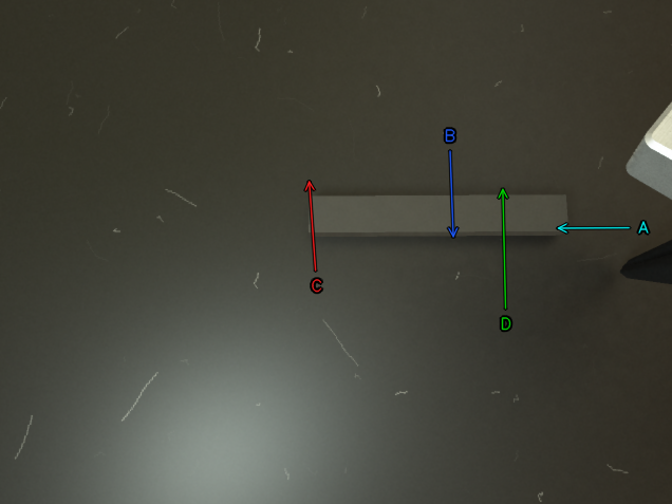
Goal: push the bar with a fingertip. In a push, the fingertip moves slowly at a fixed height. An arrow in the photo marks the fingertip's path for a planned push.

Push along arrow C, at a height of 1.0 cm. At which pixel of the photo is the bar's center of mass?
[436, 216]

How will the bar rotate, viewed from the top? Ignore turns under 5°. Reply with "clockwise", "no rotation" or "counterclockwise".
clockwise
